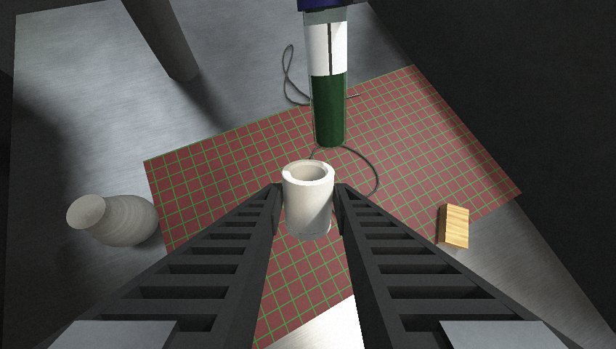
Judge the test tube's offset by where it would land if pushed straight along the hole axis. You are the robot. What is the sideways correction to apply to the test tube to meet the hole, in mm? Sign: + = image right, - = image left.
-9.6 mm
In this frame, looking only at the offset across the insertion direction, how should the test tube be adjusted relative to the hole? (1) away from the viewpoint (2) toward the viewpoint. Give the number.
2
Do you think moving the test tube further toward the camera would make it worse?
No
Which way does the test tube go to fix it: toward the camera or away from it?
Toward the camera, 5.0 mm.
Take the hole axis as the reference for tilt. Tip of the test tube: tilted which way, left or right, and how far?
5° to the right
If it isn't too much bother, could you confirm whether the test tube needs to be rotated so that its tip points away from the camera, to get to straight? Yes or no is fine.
No
